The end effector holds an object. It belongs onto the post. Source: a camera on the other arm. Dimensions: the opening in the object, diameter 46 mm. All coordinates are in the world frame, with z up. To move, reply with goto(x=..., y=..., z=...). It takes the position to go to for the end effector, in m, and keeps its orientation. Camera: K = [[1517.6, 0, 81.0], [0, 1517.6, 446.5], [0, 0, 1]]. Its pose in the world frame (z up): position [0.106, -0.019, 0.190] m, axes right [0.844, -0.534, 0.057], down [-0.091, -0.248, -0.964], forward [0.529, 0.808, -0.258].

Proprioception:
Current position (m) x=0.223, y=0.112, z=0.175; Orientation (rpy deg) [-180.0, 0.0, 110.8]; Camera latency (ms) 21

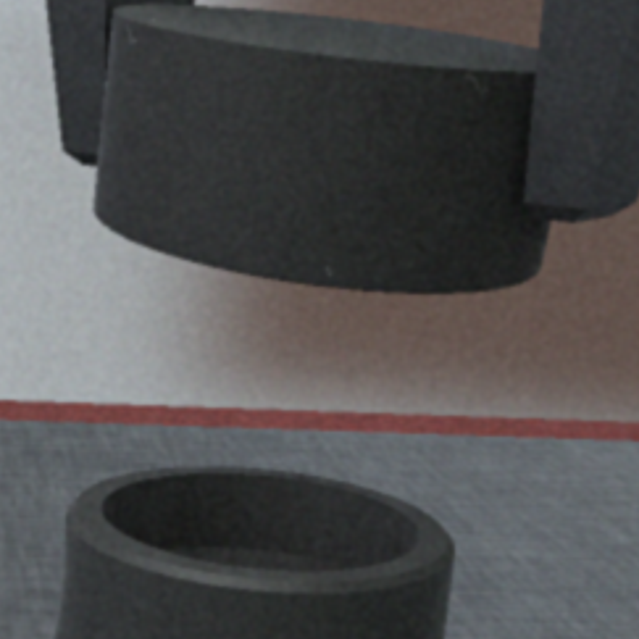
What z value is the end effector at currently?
0.175

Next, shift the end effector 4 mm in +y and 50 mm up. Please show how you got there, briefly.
Now at x=0.223, y=0.112, z=0.175
Move by x=0.000, y=0.004, z=0.050
x: 0.223 + 0.000 = 0.223
y: 0.112 + 0.004 = 0.116
z: 0.175 + 0.050 = 0.225
Answer: goto(x=0.223, y=0.116, z=0.225)
